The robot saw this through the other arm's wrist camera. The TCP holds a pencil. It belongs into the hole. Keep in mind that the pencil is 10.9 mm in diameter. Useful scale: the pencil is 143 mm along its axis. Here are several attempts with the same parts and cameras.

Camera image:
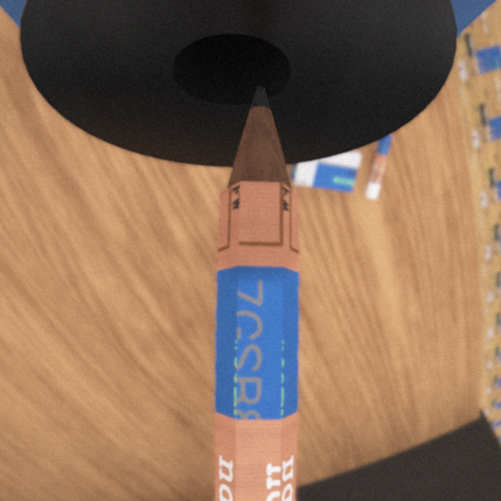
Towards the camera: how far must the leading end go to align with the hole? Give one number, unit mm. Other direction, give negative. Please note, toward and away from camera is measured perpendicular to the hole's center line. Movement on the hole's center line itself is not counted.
0.2
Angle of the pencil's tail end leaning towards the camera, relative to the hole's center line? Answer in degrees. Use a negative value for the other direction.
-1.9
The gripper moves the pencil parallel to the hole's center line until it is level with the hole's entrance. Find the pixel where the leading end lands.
(260,74)

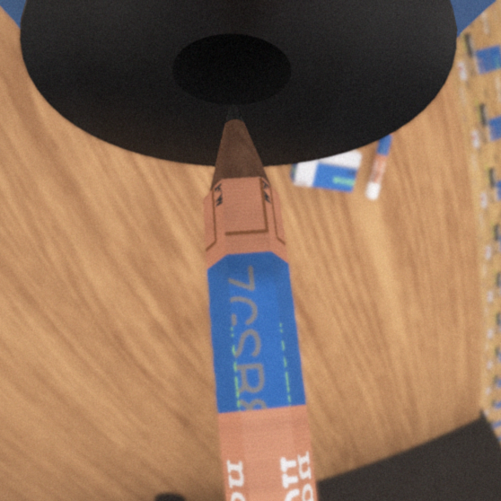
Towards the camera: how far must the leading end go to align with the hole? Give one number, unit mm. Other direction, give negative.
5.8
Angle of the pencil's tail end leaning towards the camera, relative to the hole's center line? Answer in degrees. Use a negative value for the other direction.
10.1
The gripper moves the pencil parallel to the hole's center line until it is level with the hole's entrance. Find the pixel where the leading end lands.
(233,93)

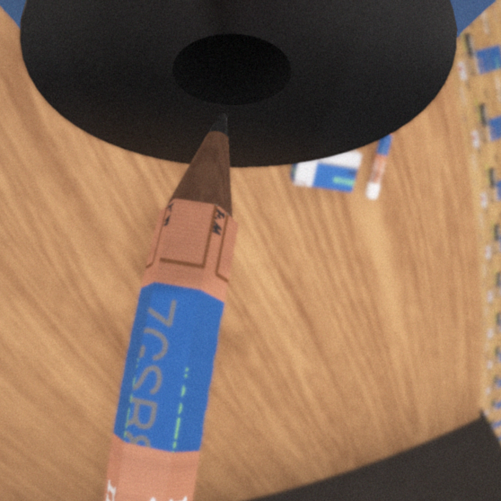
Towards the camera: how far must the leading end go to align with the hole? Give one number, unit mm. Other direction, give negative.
2.0
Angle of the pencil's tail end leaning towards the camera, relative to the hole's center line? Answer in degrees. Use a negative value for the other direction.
6.4
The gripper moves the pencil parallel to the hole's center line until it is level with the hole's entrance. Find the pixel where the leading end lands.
(224,80)
